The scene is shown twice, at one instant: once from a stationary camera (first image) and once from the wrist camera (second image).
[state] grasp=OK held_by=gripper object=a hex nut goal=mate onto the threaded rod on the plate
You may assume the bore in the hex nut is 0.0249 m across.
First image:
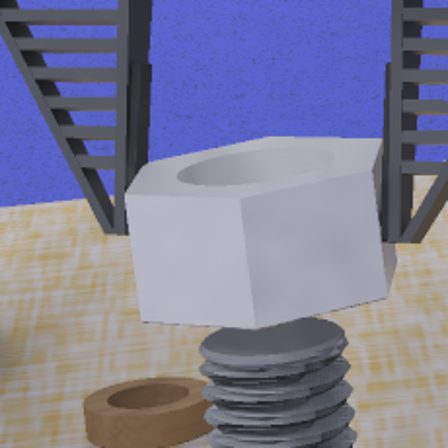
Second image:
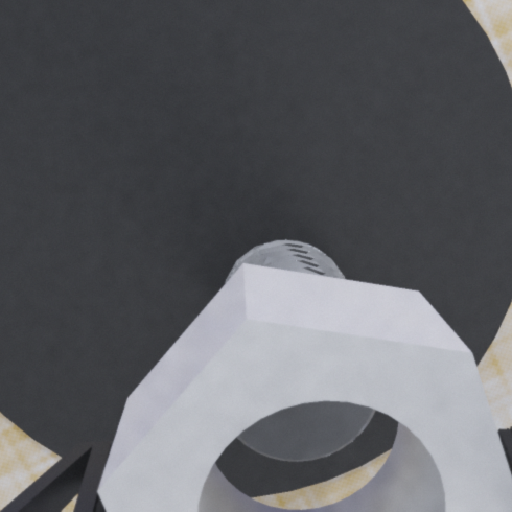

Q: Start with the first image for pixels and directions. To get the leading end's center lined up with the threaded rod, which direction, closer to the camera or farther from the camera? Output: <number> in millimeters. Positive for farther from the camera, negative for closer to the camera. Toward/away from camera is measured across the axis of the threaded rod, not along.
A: -2
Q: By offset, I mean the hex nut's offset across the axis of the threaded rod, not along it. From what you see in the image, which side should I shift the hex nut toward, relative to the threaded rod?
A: The left
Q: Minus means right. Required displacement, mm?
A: 1 mm
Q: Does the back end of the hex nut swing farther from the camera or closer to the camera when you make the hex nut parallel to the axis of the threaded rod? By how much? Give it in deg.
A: Closer, 1°
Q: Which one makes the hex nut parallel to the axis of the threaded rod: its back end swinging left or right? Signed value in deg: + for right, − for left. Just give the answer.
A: 1
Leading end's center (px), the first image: (271, 292)
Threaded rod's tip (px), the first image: (271, 335)
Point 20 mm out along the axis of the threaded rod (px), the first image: (258, 211)
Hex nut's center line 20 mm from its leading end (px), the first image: (255, 168)
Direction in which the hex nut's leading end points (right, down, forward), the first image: [0.12, 0.98, 0.12]
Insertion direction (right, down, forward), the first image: [0.10, 0.99, 0.13]
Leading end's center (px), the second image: (303, 420)
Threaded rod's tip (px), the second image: (299, 386)
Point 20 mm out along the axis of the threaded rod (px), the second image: (311, 465)
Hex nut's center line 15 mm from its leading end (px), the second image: (316, 487)
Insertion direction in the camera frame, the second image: [-0.06, -0.17, 0.98]
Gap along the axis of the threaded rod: 7 mm
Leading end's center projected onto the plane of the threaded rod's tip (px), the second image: (299, 397)
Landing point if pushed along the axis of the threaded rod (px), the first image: (275, 332)
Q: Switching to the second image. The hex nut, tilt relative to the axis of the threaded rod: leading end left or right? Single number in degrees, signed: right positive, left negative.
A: -1
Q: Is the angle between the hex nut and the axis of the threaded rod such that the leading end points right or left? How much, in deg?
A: Left, 1°
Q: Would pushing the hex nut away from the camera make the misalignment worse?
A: Yes
